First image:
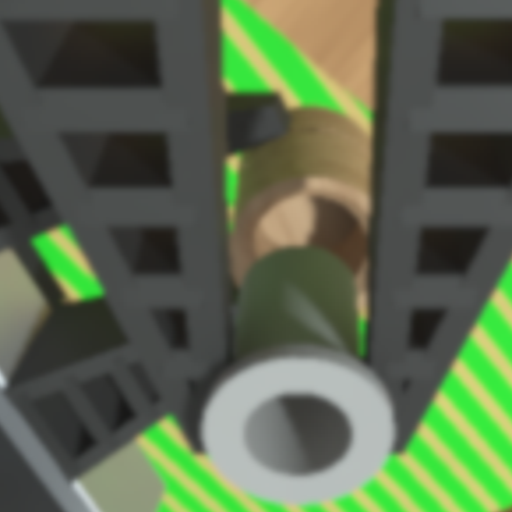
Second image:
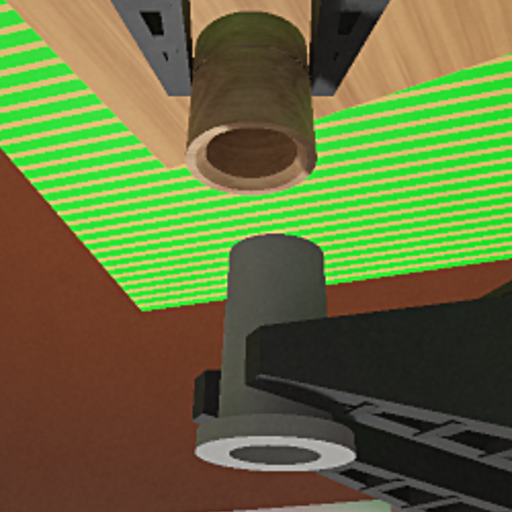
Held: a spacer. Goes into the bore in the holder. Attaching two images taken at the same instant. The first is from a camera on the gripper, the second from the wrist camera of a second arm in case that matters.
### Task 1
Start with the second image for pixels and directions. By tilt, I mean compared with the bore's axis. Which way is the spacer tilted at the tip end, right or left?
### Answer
Right

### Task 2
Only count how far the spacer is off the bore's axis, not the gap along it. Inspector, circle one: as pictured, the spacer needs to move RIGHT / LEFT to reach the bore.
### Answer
Left
